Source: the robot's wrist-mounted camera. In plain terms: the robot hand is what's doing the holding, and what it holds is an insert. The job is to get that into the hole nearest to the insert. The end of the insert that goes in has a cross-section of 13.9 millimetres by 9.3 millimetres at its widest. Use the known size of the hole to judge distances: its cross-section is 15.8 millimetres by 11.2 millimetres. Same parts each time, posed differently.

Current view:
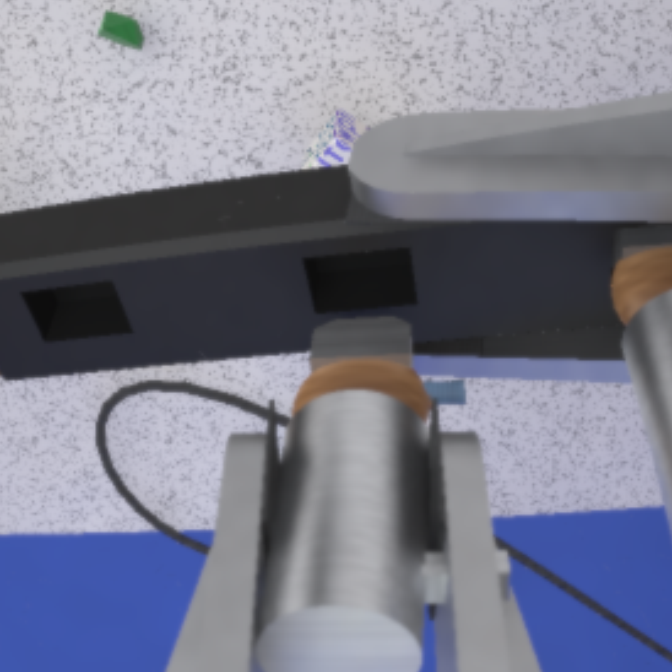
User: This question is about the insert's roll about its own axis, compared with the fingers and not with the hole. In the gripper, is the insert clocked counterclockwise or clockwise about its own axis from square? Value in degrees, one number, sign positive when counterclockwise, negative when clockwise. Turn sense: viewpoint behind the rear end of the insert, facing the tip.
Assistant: +5.0

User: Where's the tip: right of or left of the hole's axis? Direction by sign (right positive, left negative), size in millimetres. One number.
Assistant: +1
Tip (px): x=366, y=334
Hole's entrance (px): x=361, y=281
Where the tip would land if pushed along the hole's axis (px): x=366, y=315
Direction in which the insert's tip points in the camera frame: [0.11, -0.59, 0.80]

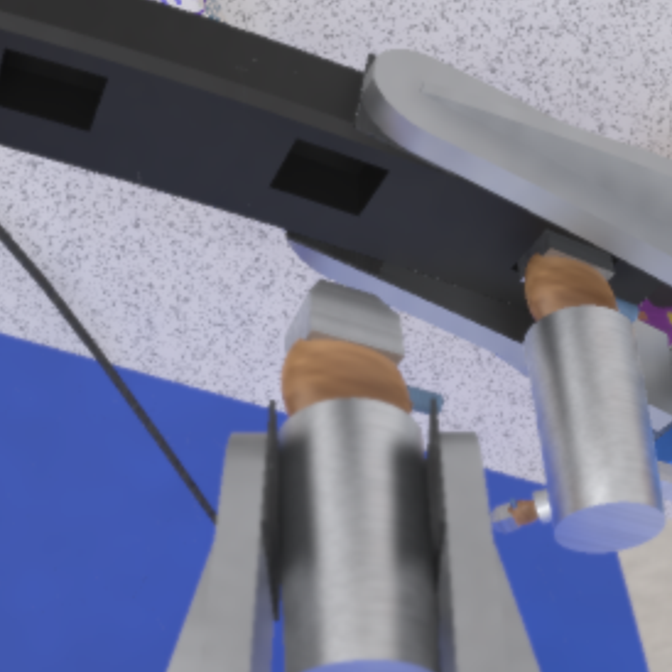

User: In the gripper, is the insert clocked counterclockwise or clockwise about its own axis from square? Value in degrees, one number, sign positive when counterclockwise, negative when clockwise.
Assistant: -24.7

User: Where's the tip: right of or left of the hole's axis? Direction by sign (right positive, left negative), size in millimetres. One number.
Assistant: +2
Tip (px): x=340, y=300
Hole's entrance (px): x=328, y=178
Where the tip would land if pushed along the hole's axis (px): x=340, y=200
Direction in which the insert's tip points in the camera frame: [-0.01, -0.75, 0.66]

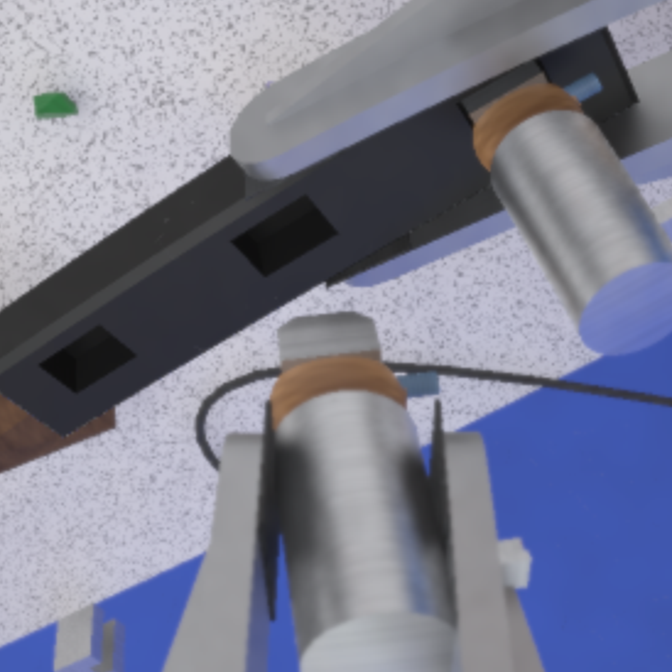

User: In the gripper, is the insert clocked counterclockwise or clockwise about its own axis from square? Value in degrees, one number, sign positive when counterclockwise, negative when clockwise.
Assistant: +2.4

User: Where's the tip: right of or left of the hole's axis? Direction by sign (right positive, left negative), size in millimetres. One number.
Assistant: +2
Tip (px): x=323, y=329
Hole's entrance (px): x=284, y=237
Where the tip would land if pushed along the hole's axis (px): x=291, y=213
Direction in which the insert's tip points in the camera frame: [-0.07, -0.61, 0.79]

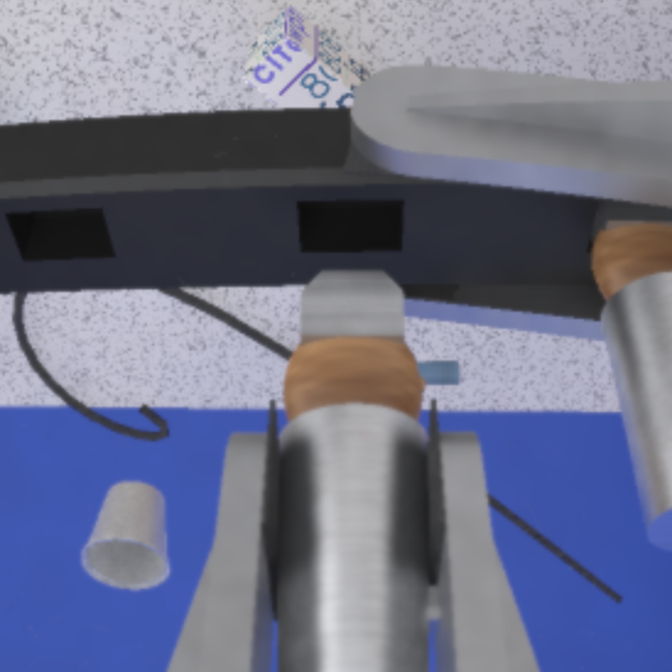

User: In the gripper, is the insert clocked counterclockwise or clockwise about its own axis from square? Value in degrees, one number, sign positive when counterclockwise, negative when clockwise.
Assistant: 0.0

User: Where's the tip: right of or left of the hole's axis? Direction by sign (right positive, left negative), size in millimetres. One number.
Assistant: 0
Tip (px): x=351, y=284
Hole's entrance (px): x=350, y=226
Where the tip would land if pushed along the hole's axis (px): x=350, y=226
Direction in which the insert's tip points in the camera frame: [0.03, -0.82, 0.57]

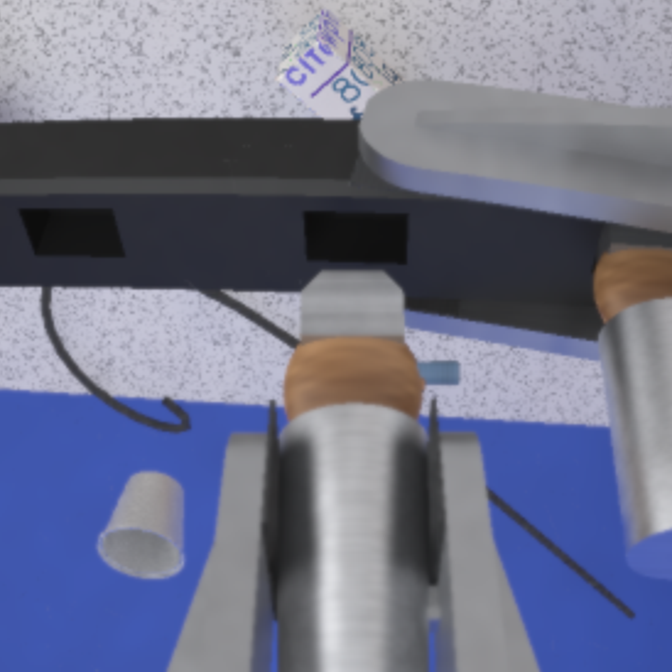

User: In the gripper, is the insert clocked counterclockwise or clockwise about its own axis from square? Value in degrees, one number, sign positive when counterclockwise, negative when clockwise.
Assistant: 0.0

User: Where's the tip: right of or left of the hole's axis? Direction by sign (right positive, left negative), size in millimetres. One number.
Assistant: 0
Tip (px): x=351, y=284
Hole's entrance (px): x=356, y=238
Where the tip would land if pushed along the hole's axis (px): x=355, y=227
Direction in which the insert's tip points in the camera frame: [0.03, -0.82, 0.57]

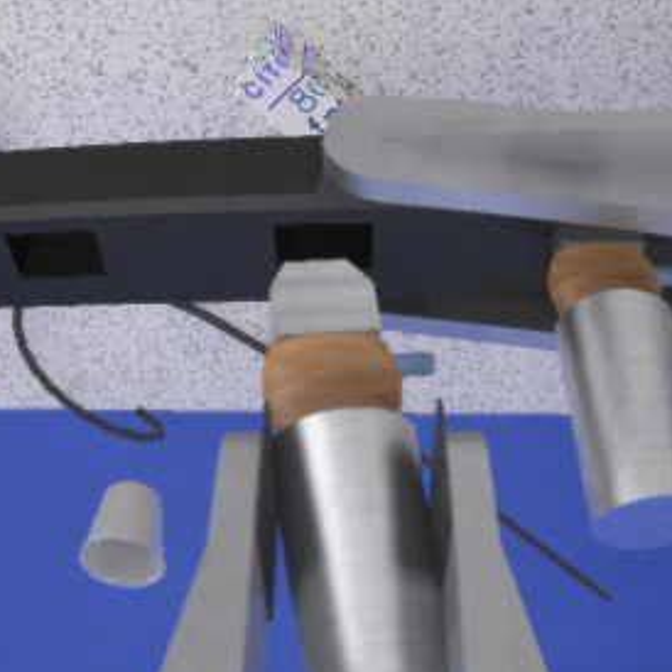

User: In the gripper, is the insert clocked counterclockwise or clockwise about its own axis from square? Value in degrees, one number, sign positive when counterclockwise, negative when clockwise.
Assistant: -8.2

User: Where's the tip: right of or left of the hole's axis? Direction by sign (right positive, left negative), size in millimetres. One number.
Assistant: -2
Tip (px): x=313, y=273
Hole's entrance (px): x=323, y=247
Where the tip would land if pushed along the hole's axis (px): x=314, y=189
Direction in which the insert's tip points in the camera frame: [-0.12, -0.86, 0.49]

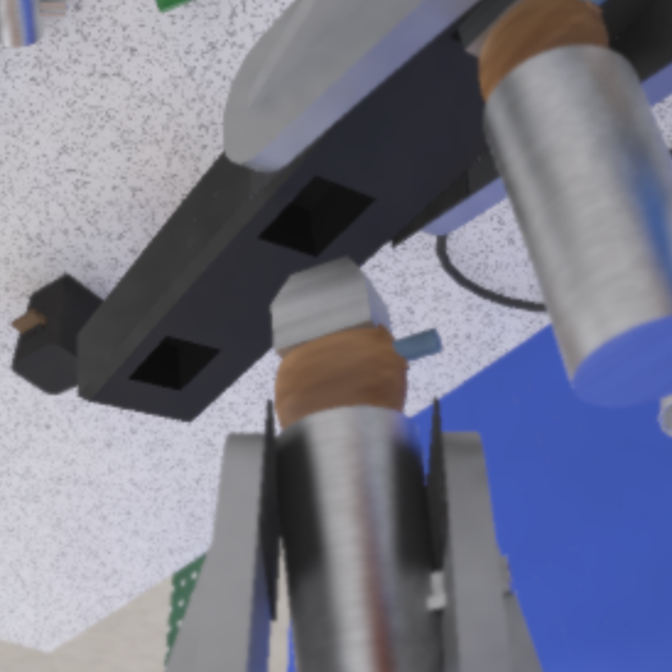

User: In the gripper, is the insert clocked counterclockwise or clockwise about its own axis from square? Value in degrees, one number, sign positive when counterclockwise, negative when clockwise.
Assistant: +22.0

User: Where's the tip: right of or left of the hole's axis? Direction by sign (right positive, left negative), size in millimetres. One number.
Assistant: 0
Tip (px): x=326, y=276
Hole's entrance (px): x=316, y=218
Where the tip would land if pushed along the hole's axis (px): x=316, y=215
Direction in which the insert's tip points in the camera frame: [-0.07, -0.85, 0.51]
